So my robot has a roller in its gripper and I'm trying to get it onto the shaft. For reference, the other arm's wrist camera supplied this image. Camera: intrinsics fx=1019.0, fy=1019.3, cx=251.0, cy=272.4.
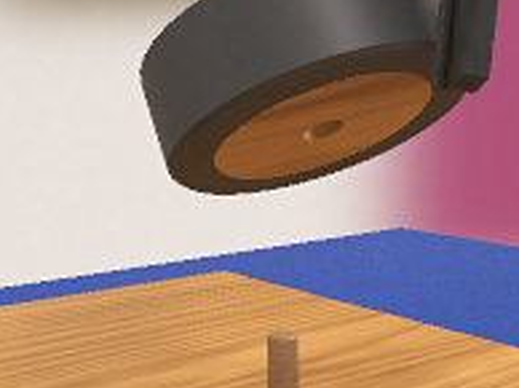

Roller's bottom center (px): [323, 130]
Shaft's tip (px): [282, 333]
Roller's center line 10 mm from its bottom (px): [302, 70]
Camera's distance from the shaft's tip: 16.3 cm
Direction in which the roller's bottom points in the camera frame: [0.30, 0.93, -0.22]
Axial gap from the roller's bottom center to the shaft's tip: 32 mm
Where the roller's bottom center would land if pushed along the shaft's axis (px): [324, 342]
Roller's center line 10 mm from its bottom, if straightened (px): [323, 61]
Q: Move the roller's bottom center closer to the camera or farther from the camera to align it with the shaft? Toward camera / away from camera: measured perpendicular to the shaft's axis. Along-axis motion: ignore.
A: Farther
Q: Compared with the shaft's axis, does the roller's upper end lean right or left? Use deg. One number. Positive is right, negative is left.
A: -18
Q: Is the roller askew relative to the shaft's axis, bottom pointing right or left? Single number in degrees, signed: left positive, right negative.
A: -18
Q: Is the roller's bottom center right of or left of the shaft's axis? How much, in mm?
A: 6 mm right
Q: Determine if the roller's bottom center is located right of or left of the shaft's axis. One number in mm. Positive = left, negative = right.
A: -6
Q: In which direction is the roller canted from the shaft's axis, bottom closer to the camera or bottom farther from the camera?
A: Closer
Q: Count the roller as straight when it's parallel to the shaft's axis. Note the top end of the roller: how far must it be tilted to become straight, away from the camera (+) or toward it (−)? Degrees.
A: -24°
